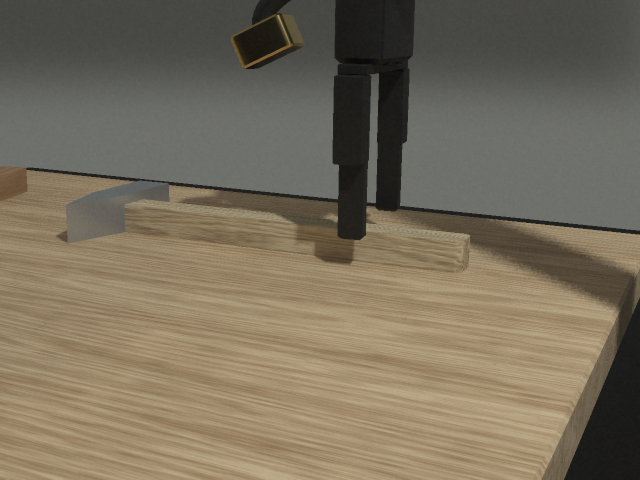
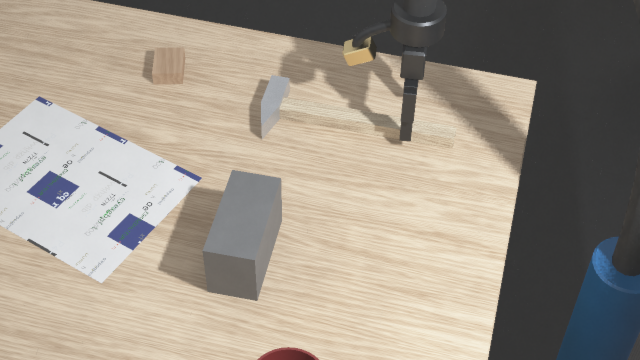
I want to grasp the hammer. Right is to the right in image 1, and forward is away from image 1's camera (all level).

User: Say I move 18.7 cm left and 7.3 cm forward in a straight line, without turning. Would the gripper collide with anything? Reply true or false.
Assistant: true
